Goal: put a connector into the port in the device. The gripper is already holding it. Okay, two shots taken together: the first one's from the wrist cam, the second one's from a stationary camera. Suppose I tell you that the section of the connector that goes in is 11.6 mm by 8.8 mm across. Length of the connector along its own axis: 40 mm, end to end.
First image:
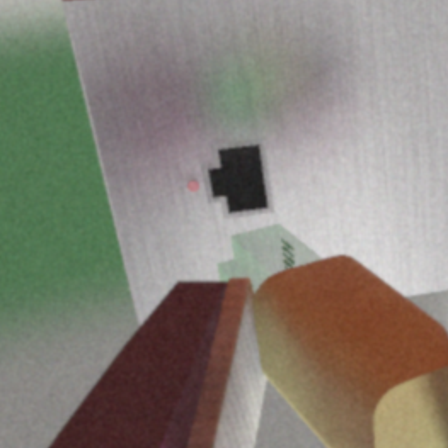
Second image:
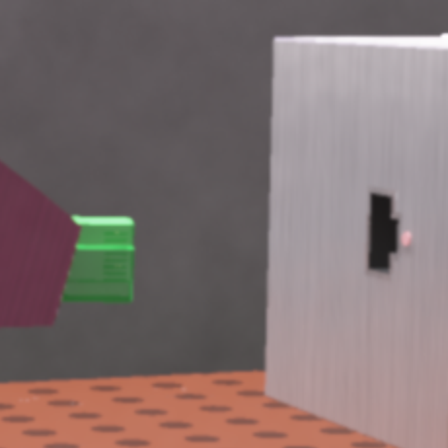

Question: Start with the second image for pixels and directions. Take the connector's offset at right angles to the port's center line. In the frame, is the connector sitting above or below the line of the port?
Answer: Below
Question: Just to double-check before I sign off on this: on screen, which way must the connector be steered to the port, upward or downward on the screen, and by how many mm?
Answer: Upward, 3 mm
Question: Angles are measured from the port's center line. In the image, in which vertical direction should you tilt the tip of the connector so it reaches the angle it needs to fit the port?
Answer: Up
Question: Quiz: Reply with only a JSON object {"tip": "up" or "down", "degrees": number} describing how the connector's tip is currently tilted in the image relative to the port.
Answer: {"tip": "down", "degrees": 3.1}
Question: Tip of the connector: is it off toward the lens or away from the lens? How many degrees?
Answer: Toward the lens, 18.8°
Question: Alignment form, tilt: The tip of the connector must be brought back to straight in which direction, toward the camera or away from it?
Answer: The tip must be brought back 18.8° away from the camera.
